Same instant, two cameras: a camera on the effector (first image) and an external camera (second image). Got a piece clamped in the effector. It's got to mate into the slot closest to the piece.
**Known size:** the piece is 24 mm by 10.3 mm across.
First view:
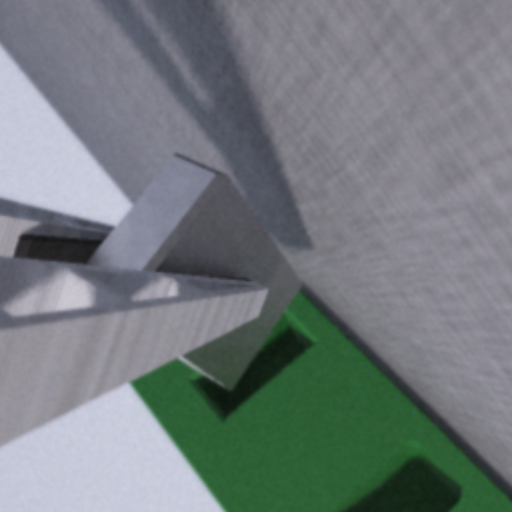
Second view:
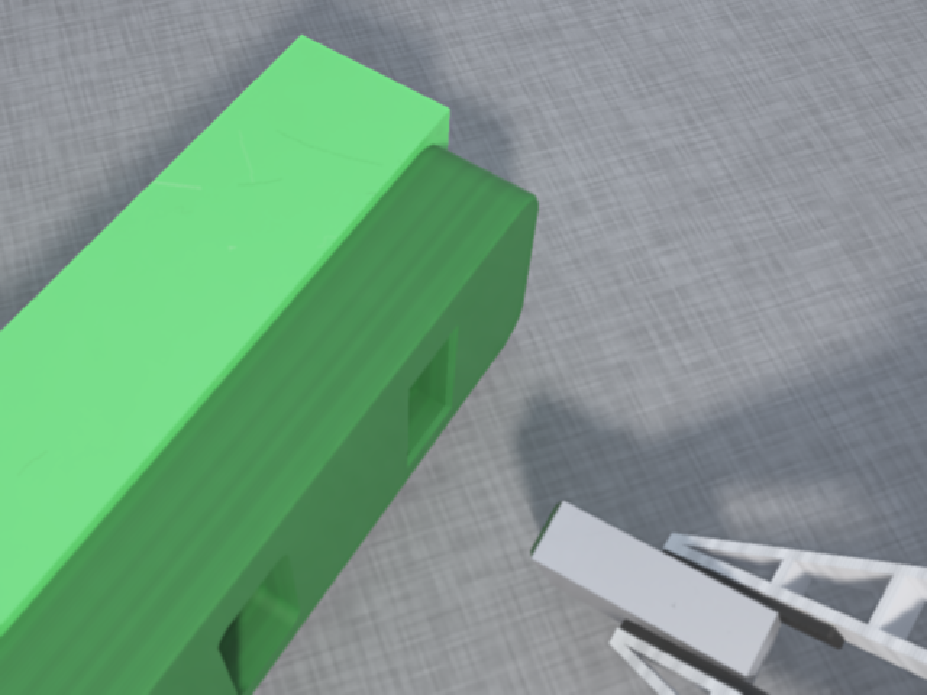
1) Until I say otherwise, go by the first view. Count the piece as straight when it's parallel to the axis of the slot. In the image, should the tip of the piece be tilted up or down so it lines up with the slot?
down

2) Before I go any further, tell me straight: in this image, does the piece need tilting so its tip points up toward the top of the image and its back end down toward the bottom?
No

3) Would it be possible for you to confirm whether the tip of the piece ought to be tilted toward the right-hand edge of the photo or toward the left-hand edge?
It ought to be tilted toward the left-hand edge.

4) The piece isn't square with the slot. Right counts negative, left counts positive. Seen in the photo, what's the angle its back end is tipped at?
4.5°

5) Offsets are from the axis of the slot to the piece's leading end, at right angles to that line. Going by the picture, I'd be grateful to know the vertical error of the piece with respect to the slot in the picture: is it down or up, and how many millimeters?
Down, 6.7 mm

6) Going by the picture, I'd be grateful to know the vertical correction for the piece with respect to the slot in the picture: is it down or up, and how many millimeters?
Up, 6.7 mm

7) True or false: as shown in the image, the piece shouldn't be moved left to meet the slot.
False

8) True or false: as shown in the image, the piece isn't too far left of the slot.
True

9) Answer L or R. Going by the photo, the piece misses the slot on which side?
R

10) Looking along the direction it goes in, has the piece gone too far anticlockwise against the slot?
Yes
